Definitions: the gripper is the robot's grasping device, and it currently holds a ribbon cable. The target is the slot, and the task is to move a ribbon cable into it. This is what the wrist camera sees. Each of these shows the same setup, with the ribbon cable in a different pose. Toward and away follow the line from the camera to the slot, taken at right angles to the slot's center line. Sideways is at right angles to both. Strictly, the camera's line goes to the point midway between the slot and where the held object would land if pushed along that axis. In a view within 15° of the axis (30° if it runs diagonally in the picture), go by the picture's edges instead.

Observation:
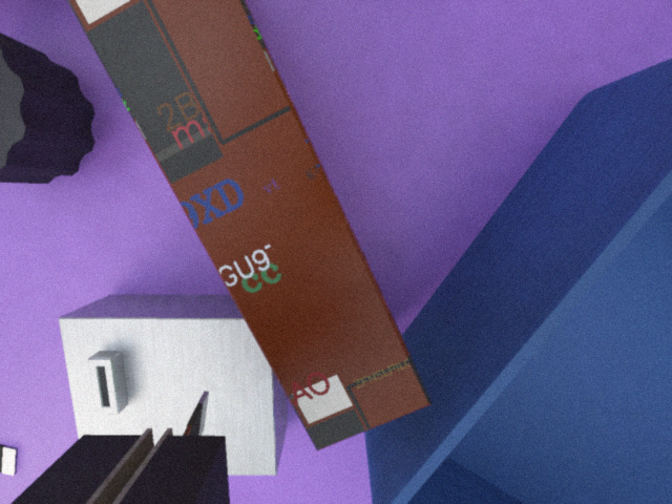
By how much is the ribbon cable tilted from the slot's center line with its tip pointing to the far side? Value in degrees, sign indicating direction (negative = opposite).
-2
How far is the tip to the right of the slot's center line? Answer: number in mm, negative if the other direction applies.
21
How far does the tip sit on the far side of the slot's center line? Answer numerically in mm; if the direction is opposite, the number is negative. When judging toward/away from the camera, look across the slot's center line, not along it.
-20
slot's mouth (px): (103, 387)
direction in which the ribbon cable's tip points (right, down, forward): [-0.03, -0.28, 0.96]

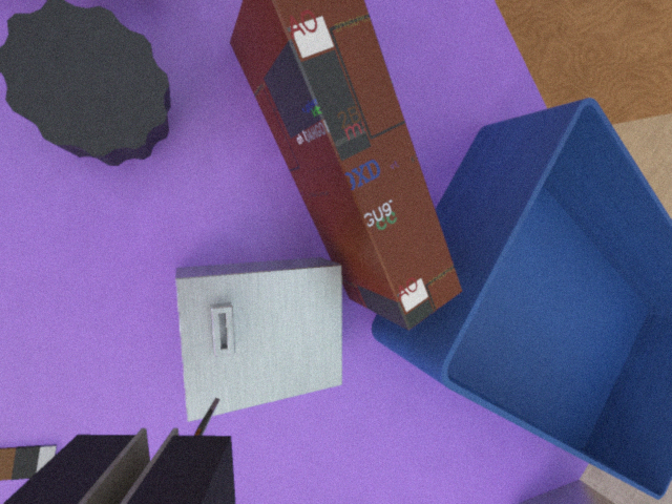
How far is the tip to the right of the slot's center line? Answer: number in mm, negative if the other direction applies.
-8
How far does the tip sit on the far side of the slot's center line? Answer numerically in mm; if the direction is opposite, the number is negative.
8
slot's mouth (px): (223, 331)
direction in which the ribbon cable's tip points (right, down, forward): [0.01, -0.20, 0.98]

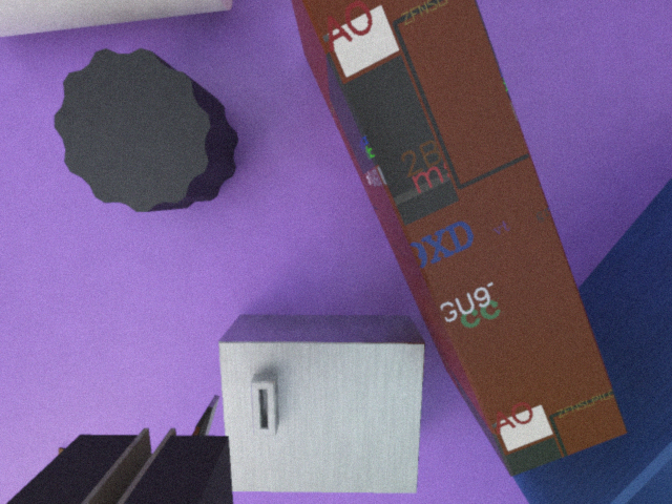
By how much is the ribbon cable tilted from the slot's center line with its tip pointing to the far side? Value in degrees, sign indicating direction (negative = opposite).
-2
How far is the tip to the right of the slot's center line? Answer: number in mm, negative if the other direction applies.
-11
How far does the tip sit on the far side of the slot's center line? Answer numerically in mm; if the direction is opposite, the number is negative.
-2
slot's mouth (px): (263, 409)
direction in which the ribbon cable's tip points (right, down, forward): [0.03, -0.23, 0.97]

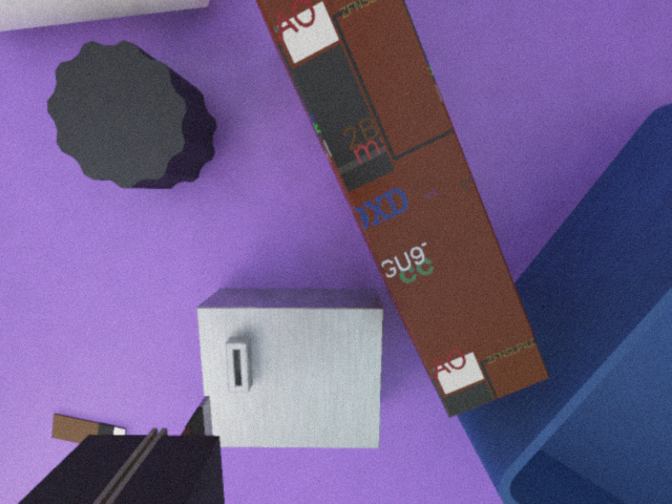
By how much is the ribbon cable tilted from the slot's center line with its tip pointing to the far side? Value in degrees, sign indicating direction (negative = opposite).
0
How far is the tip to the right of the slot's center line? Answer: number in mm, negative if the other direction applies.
0
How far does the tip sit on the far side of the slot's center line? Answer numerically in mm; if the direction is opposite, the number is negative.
0
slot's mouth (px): (237, 368)
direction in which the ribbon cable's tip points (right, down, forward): [0.01, -0.20, 0.98]
